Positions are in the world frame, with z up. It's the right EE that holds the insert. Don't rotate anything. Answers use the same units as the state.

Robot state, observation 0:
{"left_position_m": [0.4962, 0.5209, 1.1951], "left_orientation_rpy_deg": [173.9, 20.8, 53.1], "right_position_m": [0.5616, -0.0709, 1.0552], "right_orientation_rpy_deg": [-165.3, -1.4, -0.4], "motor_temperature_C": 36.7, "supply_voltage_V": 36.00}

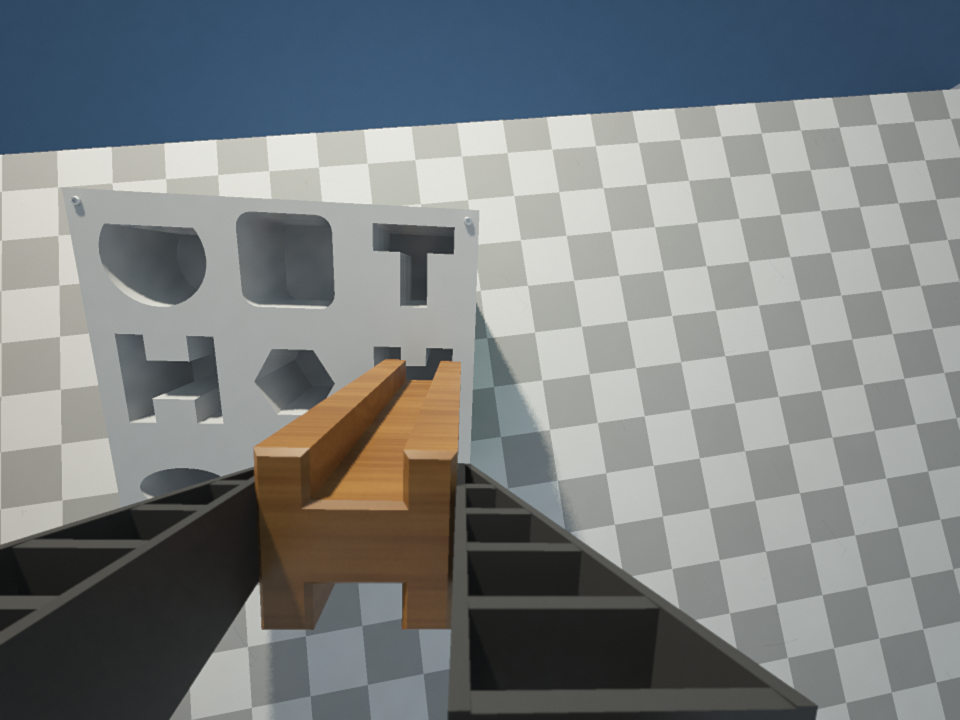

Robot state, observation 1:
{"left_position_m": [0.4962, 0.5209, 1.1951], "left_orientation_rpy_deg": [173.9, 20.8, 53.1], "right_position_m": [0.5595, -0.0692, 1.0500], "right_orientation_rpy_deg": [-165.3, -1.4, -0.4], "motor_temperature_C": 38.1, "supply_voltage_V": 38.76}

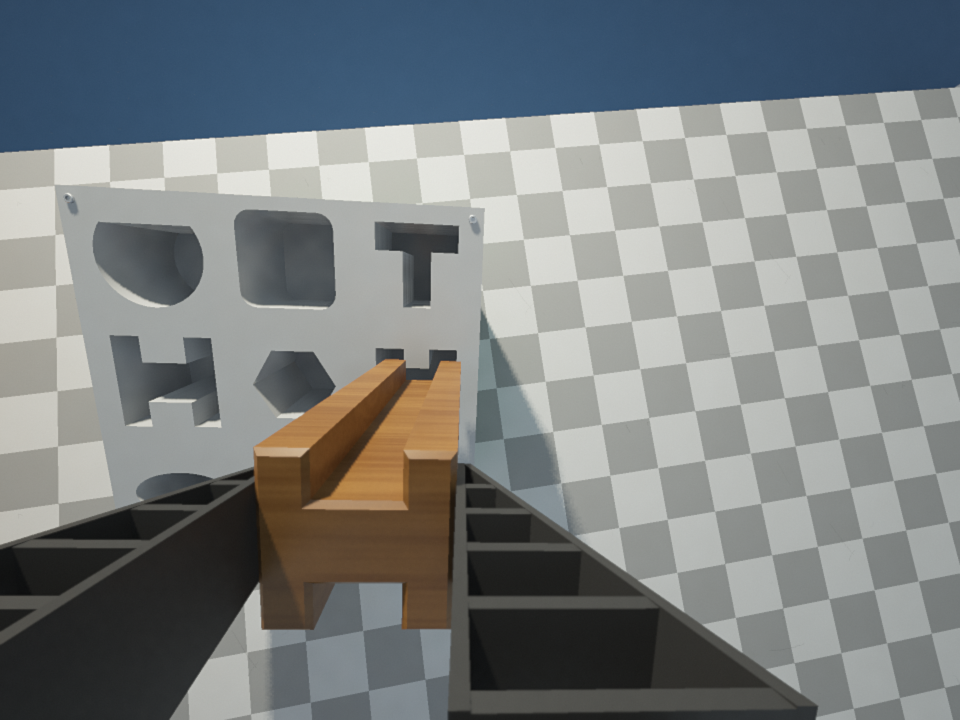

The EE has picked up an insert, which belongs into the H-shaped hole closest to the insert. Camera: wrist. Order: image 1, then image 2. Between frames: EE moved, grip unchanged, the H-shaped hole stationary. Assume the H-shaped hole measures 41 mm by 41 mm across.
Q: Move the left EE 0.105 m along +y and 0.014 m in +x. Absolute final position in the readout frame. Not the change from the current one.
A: [0.5102, 0.6259, 1.1951]
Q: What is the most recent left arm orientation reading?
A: [173.9, 20.8, 53.1]
